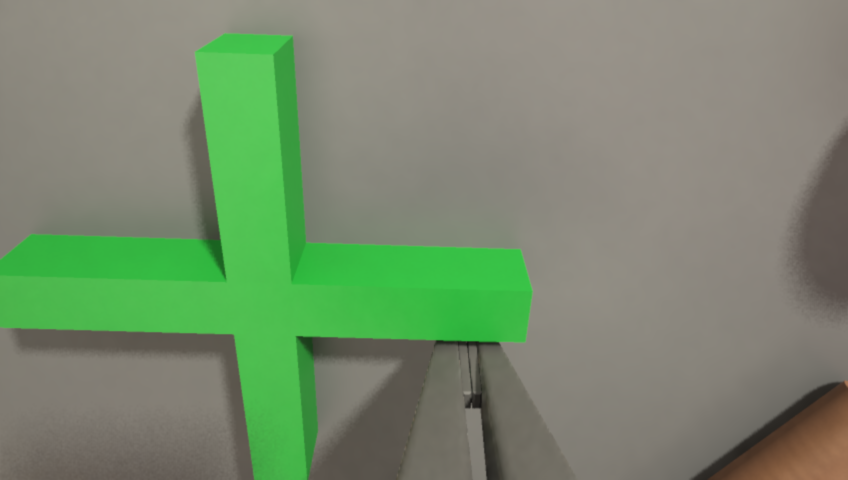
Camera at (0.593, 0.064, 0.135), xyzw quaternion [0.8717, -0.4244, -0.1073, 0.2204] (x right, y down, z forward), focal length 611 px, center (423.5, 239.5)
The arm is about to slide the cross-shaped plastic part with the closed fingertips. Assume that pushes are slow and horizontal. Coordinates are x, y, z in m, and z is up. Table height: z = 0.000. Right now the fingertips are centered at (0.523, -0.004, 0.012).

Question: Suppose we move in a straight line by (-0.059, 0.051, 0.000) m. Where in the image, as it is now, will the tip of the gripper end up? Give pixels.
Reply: (174, 388)

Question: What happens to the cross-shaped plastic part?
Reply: It slides, and turns clockwise by about 35° (seen from above).
